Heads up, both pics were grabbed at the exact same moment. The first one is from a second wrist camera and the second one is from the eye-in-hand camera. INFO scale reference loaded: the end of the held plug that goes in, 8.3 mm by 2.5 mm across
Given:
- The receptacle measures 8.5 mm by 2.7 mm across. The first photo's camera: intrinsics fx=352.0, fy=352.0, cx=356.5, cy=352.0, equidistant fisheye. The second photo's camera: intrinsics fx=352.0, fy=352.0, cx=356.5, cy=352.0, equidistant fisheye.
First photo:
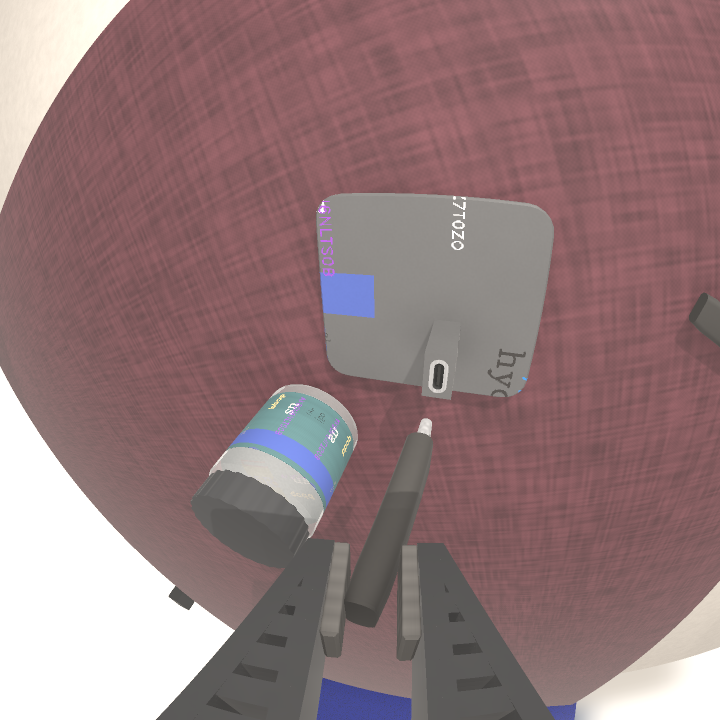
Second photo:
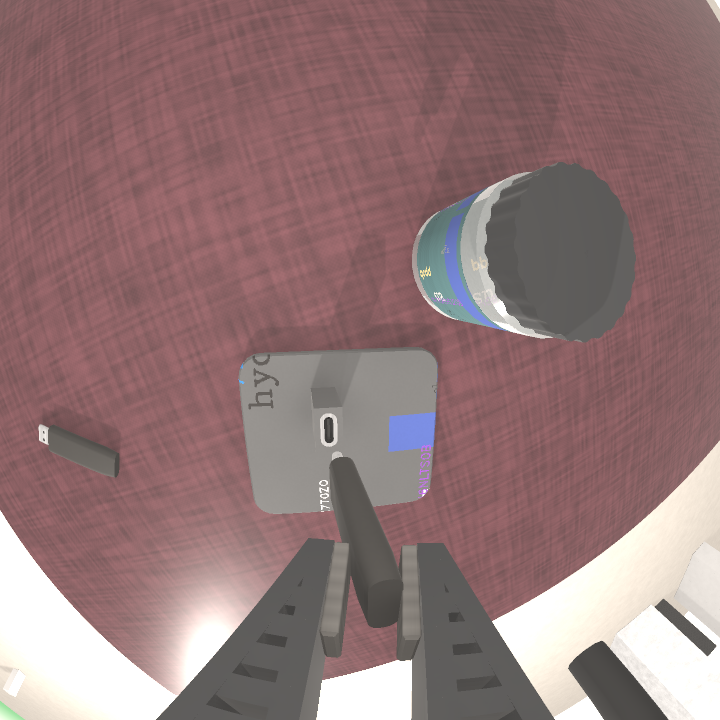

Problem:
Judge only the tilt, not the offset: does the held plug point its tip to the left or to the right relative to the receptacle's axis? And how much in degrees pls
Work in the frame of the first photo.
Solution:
right, 2°

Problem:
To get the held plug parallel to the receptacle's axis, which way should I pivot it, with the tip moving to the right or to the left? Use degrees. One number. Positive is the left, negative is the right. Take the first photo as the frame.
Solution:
2

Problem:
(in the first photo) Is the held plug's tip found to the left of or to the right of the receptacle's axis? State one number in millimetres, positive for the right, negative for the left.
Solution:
0
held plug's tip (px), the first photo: (425, 431)
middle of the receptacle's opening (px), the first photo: (438, 376)
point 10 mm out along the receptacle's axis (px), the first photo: (433, 398)
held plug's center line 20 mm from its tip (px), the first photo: (402, 502)
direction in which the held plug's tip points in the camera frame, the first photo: [0.35, -0.48, 0.81]
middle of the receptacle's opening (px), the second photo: (328, 430)
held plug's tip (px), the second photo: (337, 466)
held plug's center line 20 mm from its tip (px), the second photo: (353, 515)
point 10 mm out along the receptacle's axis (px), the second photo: (332, 444)
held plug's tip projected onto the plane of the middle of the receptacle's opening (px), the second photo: (328, 430)
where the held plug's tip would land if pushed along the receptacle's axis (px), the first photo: (438, 376)

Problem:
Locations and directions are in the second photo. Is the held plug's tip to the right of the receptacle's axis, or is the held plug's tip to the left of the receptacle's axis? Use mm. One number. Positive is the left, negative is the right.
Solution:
0

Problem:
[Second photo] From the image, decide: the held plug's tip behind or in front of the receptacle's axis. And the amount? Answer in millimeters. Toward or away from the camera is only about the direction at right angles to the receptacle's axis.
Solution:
0 mm
